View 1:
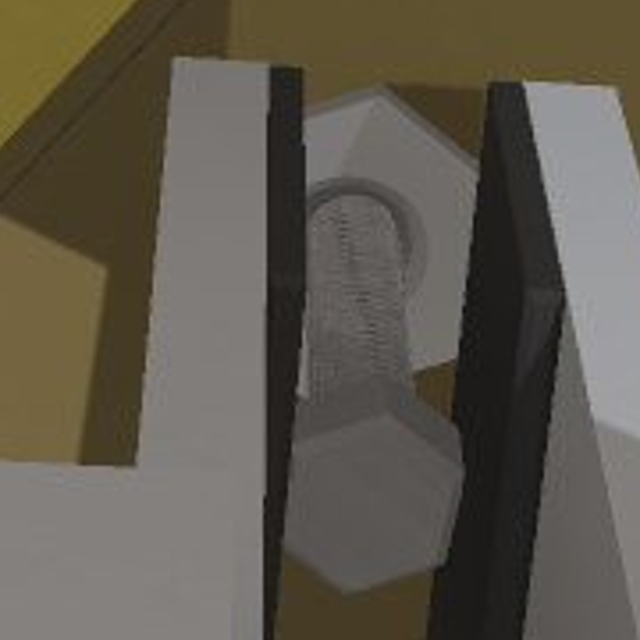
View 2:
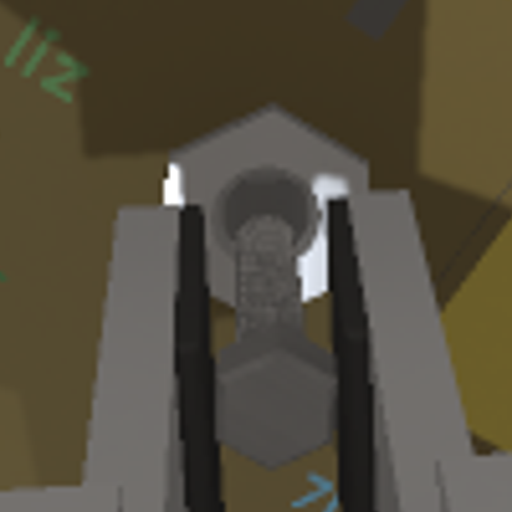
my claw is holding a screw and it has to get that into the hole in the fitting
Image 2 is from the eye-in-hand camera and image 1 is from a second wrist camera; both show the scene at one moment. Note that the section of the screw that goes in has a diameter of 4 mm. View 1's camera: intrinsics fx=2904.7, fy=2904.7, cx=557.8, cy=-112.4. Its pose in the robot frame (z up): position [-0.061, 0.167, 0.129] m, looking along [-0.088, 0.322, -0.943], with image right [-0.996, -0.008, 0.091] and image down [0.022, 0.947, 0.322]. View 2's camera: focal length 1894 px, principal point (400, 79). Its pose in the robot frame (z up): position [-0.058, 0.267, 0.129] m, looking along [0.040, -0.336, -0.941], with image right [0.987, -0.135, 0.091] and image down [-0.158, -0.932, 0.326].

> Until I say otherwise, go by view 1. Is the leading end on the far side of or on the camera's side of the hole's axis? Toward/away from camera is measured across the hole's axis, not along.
Camera's side
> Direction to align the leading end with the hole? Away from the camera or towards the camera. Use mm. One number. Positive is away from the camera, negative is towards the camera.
1.2
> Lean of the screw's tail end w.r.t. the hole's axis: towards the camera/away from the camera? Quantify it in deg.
0°
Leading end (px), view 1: (352, 237)
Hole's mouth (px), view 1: (345, 252)
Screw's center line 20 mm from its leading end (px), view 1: (366, 487)
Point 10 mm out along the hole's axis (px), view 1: (351, 367)
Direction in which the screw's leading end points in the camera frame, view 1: [-0.09, -0.32, 0.94]
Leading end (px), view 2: (265, 243)
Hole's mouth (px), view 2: (266, 218)
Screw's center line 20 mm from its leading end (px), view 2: (274, 399)
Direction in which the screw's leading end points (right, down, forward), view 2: [-0.09, -0.33, 0.94]
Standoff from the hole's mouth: 1.1 mm
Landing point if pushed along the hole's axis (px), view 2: (265, 236)
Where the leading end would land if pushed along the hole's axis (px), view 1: (351, 225)
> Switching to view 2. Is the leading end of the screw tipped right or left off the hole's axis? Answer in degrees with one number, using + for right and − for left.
0
